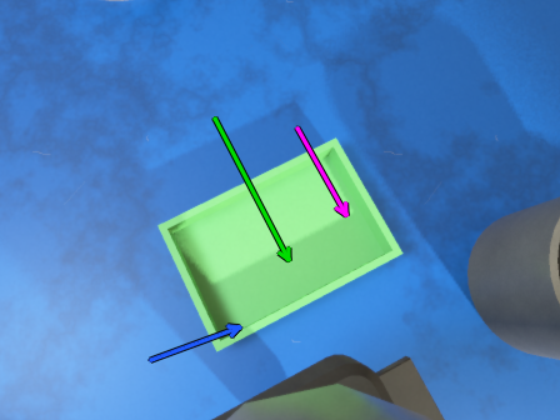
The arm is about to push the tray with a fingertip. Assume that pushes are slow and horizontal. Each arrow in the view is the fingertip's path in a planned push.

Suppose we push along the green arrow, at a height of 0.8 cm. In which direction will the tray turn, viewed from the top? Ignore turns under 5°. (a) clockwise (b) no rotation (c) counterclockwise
b
